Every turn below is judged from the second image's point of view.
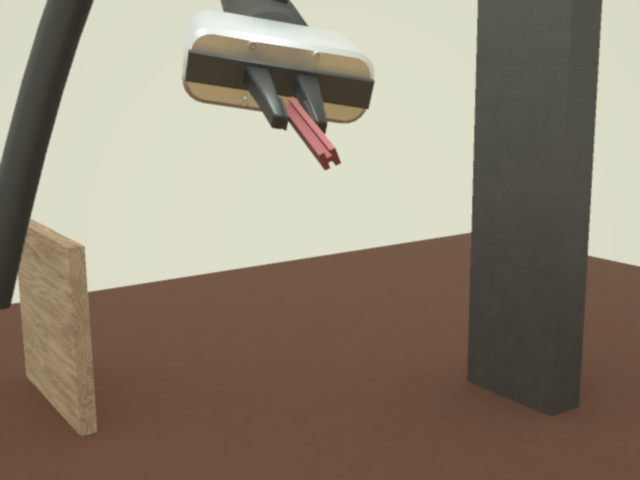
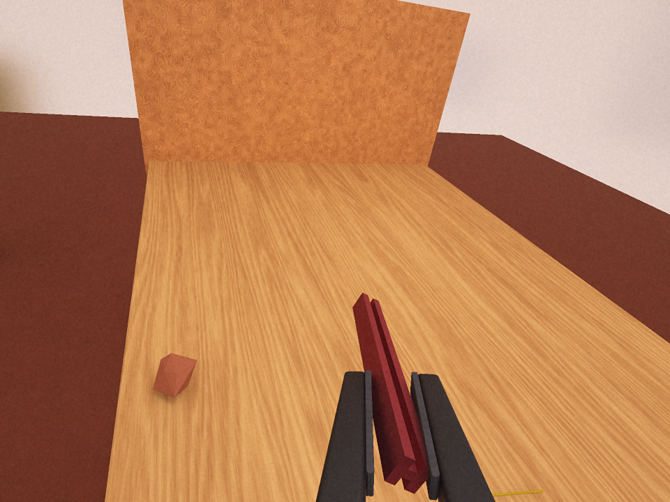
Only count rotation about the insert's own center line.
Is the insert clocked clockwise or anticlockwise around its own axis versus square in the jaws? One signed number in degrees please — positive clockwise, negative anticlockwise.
31

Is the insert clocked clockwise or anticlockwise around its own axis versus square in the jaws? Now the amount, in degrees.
31° clockwise

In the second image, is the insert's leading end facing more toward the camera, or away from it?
away
